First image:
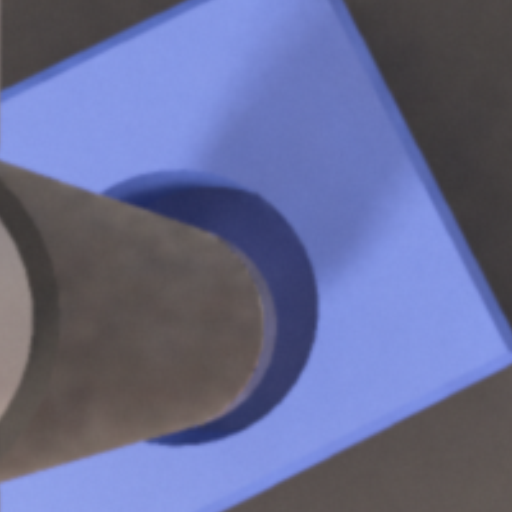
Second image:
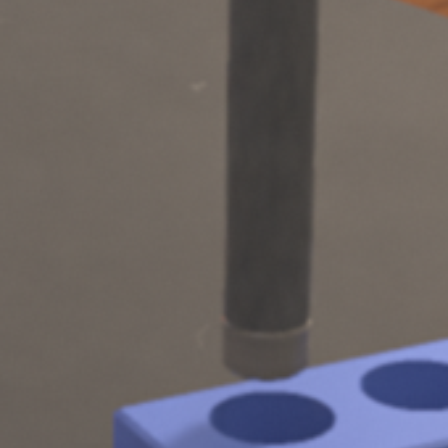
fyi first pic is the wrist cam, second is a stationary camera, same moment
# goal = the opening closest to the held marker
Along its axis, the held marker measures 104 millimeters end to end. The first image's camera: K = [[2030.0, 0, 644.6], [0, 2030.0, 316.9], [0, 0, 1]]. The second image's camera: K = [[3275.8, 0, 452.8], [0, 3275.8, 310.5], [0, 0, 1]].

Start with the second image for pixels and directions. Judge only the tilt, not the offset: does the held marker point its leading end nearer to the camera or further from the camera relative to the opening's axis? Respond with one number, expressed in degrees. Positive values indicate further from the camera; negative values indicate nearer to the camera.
0
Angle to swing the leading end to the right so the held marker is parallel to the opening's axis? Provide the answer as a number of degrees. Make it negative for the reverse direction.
0
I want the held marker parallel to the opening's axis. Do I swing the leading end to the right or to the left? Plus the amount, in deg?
0°
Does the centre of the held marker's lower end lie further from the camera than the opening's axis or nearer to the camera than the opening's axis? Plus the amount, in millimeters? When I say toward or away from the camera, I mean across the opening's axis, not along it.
1.6 mm further
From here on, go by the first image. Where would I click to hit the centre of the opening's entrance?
[179, 307]
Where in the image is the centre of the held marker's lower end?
[176, 326]
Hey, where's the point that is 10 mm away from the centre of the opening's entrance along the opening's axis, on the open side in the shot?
[160, 307]
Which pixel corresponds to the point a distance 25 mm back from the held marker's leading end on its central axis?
[119, 325]
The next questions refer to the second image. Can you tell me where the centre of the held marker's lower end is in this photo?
[265, 365]
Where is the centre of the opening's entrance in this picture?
[272, 417]
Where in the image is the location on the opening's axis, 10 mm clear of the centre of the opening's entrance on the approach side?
[273, 369]
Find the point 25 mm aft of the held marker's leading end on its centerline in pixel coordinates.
[268, 243]
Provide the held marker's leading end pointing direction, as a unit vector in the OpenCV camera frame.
[-0.04, 0.91, 0.40]
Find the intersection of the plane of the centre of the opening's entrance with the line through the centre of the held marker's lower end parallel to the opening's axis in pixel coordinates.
[265, 413]
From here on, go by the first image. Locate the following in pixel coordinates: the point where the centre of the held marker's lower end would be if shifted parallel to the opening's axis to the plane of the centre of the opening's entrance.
[194, 326]
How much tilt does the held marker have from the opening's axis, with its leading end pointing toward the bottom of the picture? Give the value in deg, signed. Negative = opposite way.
0
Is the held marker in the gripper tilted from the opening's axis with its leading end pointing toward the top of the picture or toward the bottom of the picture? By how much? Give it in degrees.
0°
